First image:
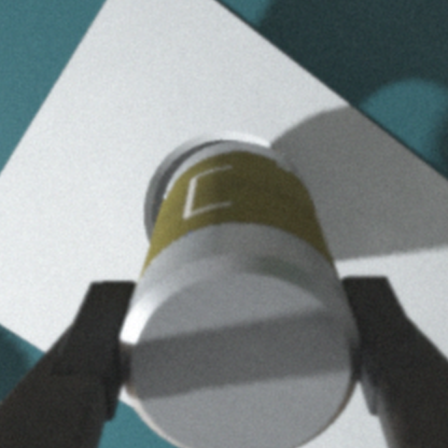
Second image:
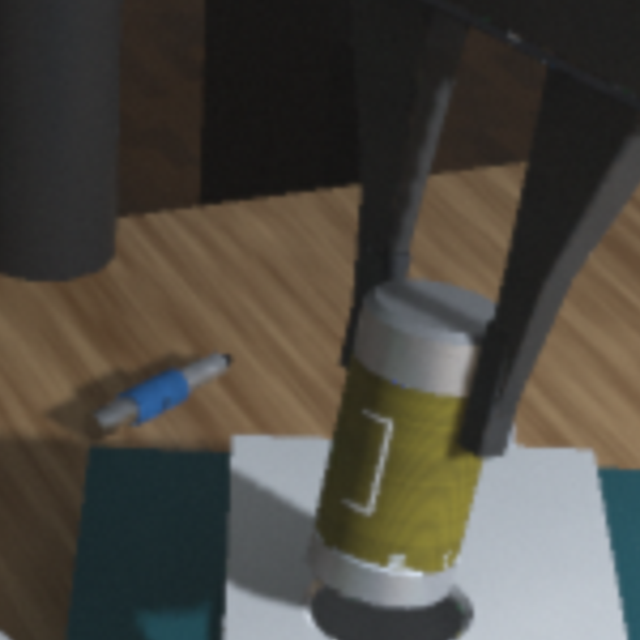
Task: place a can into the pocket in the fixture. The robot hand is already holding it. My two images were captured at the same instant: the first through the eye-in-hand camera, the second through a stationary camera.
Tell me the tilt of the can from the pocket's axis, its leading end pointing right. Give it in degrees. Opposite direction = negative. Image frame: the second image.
-8.0
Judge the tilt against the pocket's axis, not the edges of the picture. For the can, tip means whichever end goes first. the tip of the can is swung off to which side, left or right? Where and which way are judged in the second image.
left
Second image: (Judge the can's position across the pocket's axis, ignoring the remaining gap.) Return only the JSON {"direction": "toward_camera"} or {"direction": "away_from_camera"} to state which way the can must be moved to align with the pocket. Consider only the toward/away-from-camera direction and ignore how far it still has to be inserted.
{"direction": "toward_camera"}
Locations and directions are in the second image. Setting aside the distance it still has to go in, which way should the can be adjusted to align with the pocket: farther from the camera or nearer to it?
Nearer
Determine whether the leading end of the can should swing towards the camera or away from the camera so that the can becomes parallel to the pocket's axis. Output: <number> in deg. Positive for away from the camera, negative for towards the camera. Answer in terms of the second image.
+6.8
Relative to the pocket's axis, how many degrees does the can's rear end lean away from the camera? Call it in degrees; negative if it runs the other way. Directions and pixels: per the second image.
+6.8
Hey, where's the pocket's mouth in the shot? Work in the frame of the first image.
(226, 216)
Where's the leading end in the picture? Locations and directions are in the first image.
(237, 213)
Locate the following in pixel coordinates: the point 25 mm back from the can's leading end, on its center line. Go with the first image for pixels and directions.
(238, 254)
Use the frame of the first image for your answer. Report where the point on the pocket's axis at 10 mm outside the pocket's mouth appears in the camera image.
(226, 223)
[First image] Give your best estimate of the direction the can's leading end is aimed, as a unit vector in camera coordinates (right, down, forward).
[-0.01, -0.44, 0.90]
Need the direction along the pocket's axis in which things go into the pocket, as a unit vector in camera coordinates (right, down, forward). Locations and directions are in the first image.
[-0.01, -0.27, 0.96]
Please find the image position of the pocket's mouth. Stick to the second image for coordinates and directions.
(387, 607)
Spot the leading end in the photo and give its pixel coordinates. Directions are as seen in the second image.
(376, 578)
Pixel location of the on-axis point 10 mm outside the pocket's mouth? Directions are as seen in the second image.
(390, 572)
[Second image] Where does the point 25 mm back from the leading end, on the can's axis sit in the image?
(399, 483)
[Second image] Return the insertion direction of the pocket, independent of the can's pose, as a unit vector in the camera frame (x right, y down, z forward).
[-0.04, 0.78, 0.62]
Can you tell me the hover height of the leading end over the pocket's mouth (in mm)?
7.3
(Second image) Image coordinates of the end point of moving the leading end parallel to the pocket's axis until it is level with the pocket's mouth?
(374, 604)
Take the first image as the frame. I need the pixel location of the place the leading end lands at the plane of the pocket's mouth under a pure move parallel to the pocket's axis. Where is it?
(237, 209)
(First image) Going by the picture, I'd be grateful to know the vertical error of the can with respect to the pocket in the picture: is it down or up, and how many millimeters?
Up, 1.8 mm
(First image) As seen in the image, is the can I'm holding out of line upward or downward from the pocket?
upward
